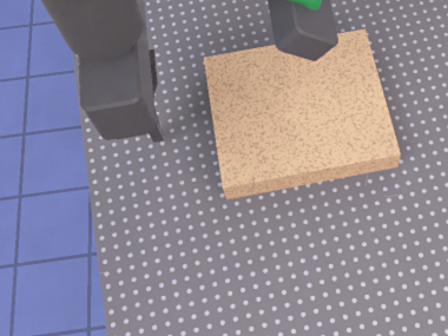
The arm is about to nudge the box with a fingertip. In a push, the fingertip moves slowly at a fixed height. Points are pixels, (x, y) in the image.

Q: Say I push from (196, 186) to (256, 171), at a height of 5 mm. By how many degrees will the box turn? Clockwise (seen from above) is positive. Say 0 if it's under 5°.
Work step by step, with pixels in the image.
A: In the image, it goes mostly right.
The center of mass is at (298, 111).
The push's line passes below the center of mass.
Pushing right, below the center of mass, turns it counterclockwise.
Answer: -9
